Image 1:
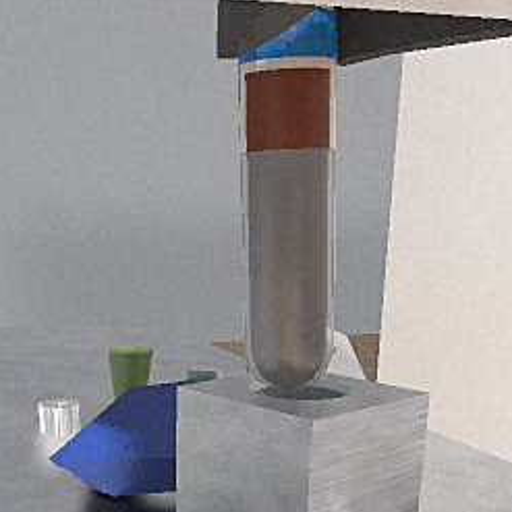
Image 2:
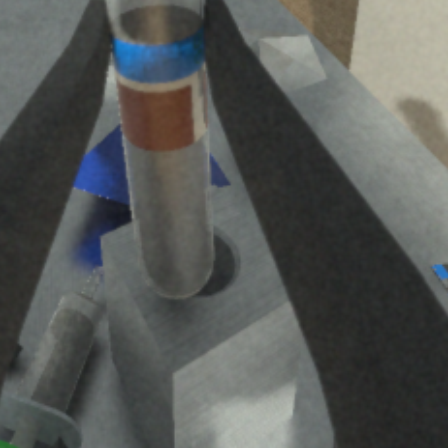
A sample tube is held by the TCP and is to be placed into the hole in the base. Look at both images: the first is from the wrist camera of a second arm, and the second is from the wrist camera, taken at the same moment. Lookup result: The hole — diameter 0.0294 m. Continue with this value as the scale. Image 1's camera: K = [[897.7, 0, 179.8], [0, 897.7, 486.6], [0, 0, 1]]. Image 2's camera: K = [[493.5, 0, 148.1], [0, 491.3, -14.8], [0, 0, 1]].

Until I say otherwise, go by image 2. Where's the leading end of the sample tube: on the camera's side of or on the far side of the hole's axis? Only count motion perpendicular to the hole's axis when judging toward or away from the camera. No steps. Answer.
camera's side
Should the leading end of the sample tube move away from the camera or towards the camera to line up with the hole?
away
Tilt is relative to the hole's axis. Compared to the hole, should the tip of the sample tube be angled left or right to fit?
Left.
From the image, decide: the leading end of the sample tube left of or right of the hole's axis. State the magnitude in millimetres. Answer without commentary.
7.3 mm left
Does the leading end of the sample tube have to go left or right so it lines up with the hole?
right
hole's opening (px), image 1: [299, 388]
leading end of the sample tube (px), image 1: [288, 389]
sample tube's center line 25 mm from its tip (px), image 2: [173, 229]
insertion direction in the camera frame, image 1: [-0.01, 0.95, 0.32]
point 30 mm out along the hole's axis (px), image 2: [197, 198]
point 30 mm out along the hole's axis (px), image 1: [305, 294]
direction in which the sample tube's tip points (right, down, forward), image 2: [0.08, 0.93, 0.35]
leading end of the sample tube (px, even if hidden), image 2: [177, 280]
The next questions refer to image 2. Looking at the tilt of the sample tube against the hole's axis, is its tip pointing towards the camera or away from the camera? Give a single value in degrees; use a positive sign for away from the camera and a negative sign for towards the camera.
-1
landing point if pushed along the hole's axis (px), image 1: [288, 397]
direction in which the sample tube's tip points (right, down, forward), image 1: [0.04, 0.95, 0.30]
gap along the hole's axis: 2.4 mm
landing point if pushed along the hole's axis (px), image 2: [177, 285]
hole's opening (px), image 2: [197, 256]
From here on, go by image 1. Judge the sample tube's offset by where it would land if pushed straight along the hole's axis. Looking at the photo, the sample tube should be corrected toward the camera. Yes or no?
No
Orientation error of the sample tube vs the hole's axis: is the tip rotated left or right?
right
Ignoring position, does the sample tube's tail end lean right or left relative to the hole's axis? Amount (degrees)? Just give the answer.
3° left
